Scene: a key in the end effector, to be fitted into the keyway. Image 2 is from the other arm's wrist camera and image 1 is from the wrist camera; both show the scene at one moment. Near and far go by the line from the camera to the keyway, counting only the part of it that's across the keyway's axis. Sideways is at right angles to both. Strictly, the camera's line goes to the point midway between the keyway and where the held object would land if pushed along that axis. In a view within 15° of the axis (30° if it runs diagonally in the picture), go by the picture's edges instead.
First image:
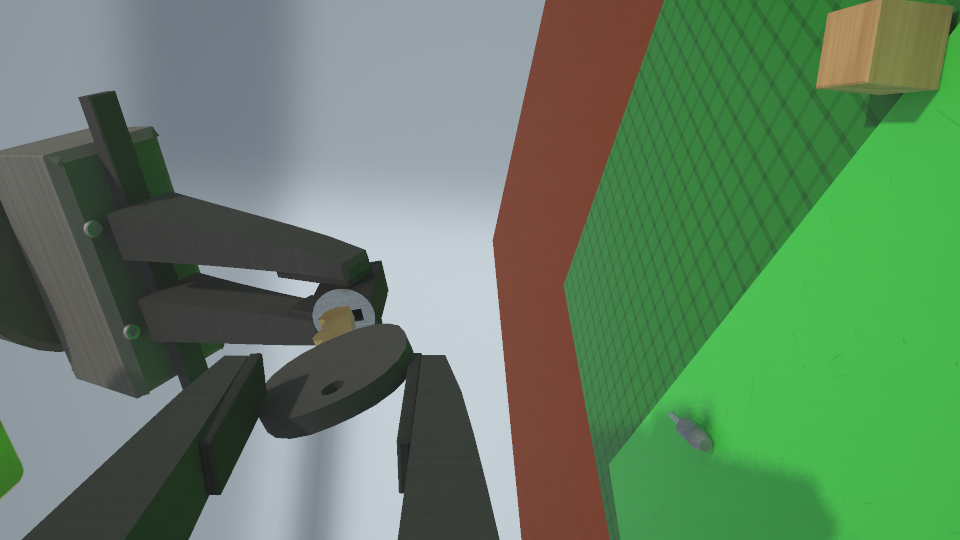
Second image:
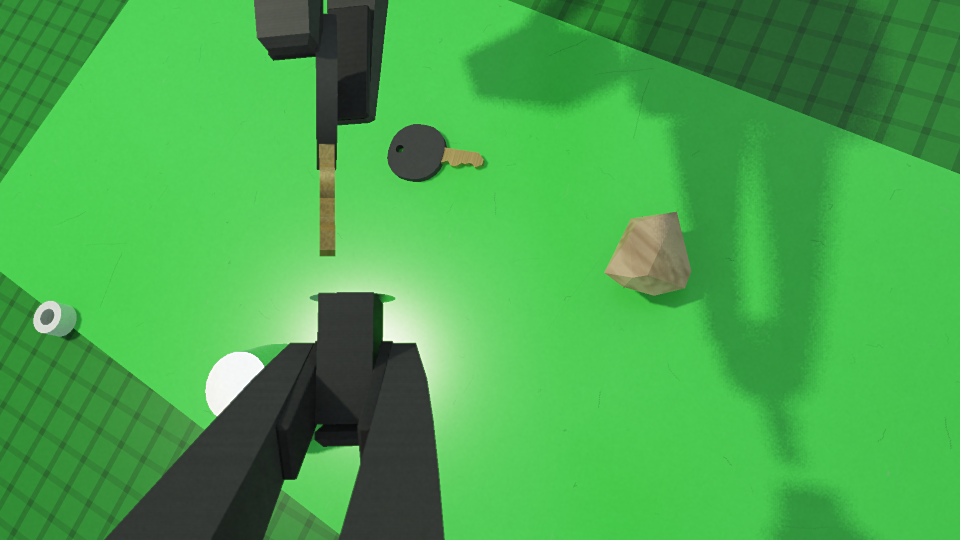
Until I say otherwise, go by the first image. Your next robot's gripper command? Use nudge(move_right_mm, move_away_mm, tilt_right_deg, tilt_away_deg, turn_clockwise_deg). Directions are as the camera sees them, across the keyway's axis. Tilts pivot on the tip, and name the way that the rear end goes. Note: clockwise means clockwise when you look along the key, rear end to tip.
nudge(2.4, 3.8, -8, 10, 11)

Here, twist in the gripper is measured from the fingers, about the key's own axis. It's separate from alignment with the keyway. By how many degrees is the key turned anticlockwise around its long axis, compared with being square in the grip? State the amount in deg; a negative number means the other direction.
22
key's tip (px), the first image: (333, 314)
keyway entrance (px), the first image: (343, 317)
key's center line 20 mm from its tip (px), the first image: (334, 348)
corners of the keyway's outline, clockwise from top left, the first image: (323, 314), (361, 308), (364, 320), (326, 326)
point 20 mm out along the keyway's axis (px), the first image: (328, 359)
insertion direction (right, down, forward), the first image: [-0.02, -0.37, 0.93]
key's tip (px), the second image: (327, 253)
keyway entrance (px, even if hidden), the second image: (352, 298)
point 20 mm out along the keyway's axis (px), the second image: (354, 185)
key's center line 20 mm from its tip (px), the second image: (326, 153)
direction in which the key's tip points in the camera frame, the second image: [0.09, 0.92, -0.38]
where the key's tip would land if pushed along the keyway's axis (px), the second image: (326, 299)
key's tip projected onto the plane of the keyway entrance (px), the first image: (339, 300)

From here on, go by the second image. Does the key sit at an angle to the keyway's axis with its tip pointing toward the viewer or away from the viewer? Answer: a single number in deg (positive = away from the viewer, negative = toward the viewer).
-13

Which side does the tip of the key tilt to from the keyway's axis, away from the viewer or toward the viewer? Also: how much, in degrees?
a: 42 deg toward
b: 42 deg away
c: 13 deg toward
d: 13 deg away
c

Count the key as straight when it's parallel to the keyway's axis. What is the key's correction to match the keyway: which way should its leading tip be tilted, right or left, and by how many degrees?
Left, 2 degrees

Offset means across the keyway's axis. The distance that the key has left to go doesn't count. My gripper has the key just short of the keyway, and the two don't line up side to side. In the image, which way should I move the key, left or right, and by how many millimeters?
Right, 4 mm
